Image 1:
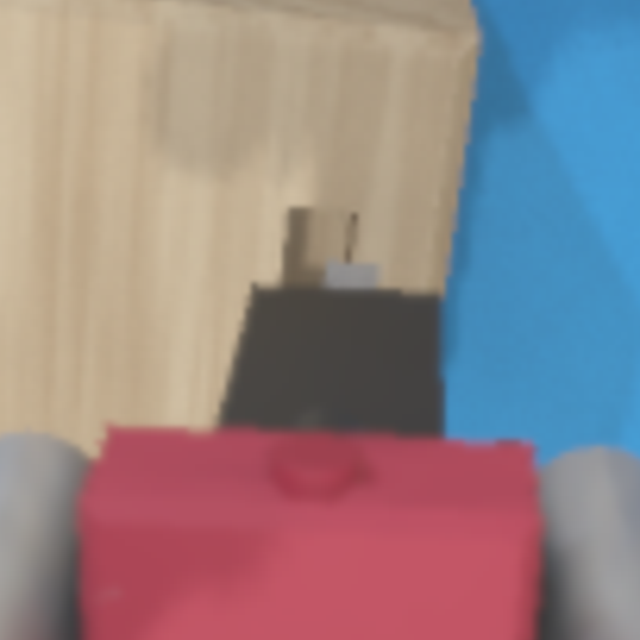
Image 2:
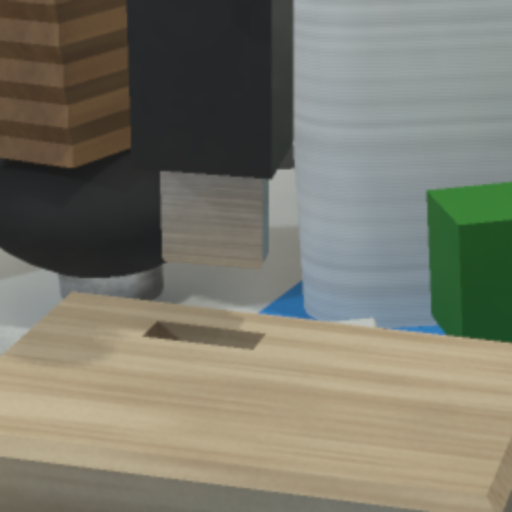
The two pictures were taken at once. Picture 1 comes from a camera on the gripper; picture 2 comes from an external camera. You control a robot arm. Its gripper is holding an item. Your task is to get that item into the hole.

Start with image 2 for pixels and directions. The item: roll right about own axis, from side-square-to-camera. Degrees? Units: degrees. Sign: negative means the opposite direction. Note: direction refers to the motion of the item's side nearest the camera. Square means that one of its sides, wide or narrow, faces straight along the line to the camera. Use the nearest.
-12
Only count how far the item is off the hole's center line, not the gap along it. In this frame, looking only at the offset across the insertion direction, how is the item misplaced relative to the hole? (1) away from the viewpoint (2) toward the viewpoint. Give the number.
1
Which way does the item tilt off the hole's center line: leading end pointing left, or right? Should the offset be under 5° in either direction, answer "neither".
neither
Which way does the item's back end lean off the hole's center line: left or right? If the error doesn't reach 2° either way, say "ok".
ok
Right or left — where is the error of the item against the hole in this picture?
Right
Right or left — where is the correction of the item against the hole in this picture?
Left
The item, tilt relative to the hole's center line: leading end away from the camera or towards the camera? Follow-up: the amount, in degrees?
3° away
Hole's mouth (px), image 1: (313, 287)
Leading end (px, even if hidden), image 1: (351, 332)
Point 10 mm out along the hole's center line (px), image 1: (312, 326)
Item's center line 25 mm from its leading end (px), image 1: (338, 445)
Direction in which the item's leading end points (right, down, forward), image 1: [0.04, -0.48, 0.87]
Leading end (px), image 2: (215, 259)
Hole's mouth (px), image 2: (204, 335)
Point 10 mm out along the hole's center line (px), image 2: (204, 261)
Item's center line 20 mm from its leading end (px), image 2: (213, 108)
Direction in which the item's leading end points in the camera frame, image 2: [-0.05, 0.88, 0.47]
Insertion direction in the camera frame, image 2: [-0.06, 0.90, 0.43]
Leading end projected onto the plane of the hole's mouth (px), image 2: (215, 326)
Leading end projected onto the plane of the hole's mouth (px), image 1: (350, 296)
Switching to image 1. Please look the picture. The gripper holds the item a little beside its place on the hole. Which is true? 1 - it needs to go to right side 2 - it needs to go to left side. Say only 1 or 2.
2
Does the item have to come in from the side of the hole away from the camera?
Yes
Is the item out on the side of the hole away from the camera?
Yes
